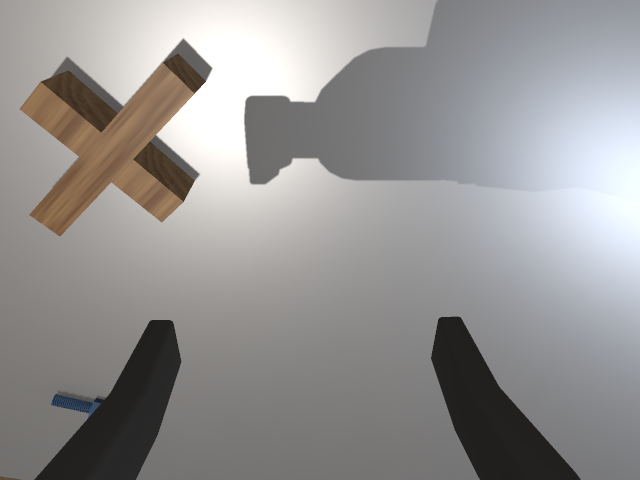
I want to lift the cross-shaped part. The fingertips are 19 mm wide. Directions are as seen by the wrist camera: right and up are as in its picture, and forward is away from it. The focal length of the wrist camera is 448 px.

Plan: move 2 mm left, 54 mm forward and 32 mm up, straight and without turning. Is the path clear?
Yes.
